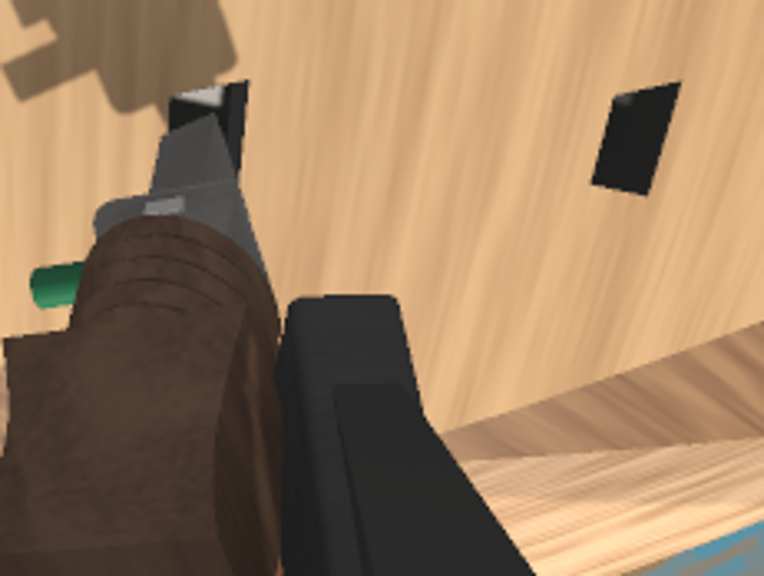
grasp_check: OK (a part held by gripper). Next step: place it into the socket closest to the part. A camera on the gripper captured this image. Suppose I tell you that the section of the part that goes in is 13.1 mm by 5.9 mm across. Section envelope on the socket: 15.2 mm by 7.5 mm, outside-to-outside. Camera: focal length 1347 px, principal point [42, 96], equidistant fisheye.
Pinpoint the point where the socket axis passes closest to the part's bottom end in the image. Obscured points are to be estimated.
[210, 172]

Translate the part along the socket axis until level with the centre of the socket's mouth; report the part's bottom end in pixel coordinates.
[200, 139]

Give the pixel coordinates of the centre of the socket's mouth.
[205, 143]

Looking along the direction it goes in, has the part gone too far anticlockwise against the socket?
Yes

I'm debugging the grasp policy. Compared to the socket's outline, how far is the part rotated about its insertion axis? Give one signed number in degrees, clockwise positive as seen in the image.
-20.3°

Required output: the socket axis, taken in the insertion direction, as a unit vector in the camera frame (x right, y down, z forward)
[0.00, -0.55, 0.84]

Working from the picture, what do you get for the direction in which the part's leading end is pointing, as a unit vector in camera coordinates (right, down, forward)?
[0.19, -0.54, 0.82]

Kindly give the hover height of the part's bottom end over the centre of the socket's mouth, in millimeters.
5.0 mm

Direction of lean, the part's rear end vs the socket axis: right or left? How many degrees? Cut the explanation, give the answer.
Left, 11.0°

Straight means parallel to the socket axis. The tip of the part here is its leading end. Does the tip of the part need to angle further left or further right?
Further left

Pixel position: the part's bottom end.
[205, 168]

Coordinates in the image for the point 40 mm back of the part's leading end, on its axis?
[152, 472]
